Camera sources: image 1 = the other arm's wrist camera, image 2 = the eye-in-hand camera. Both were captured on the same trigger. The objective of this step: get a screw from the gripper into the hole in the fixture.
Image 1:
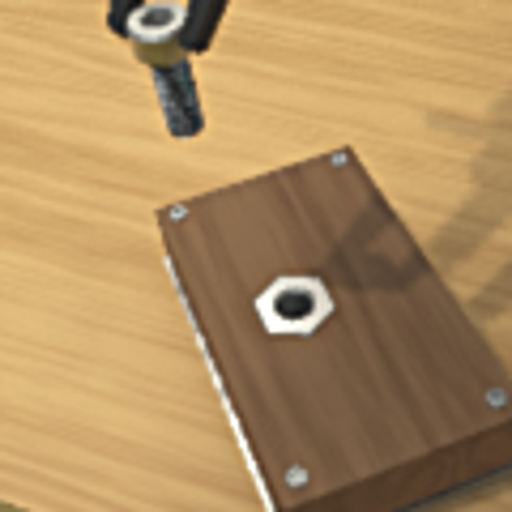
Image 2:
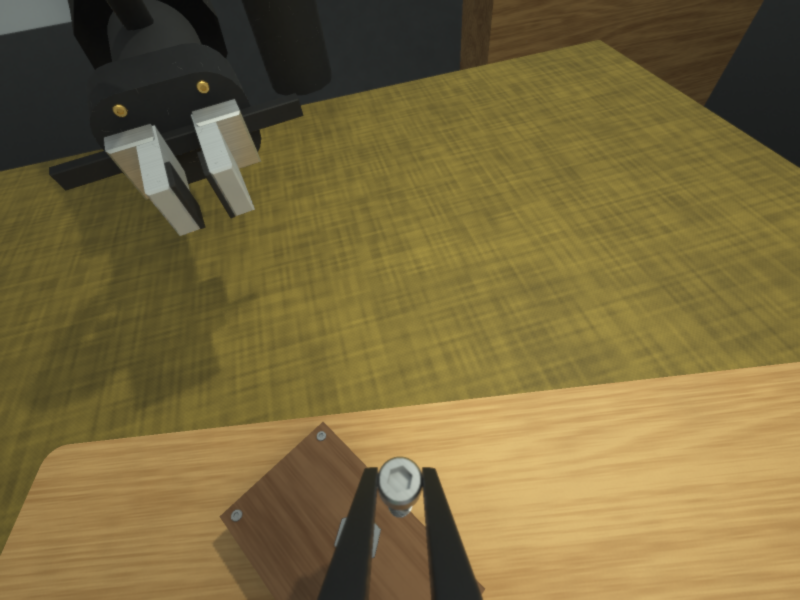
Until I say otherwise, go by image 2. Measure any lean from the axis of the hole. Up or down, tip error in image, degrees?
Down 2°

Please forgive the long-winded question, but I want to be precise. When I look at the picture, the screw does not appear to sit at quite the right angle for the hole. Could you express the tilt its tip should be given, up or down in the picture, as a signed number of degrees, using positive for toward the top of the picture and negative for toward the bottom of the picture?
+2°

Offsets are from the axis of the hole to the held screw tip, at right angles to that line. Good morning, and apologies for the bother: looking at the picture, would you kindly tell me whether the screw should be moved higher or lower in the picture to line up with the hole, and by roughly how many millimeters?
Lower, by 2 mm

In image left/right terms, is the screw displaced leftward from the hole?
No
